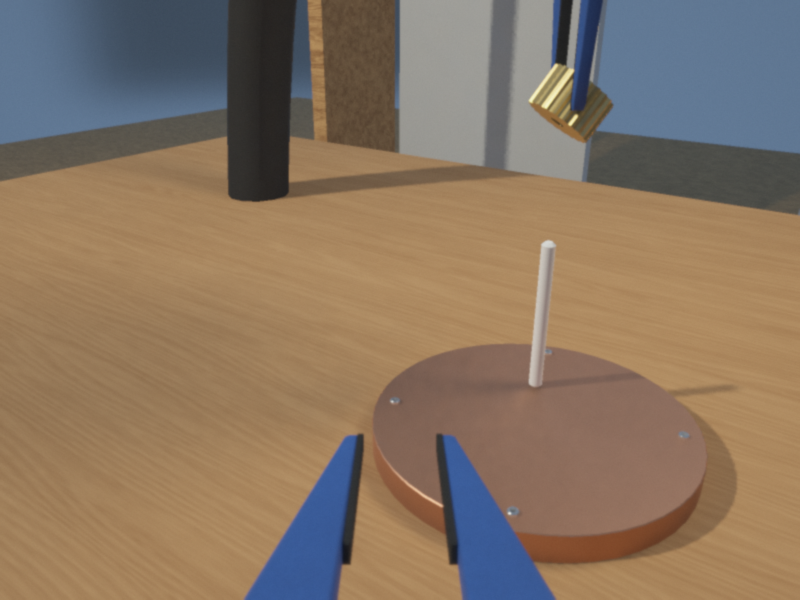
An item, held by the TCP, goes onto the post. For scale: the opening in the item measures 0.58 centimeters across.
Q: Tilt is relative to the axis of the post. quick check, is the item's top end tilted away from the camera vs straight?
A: yes
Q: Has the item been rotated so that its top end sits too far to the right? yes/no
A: yes
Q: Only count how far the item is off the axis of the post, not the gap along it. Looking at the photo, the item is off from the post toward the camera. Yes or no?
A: No
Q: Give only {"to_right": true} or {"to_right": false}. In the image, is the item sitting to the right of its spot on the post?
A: {"to_right": false}
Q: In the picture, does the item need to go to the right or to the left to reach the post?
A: It needs to go to the right.
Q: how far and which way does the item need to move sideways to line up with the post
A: 1.3 mm right
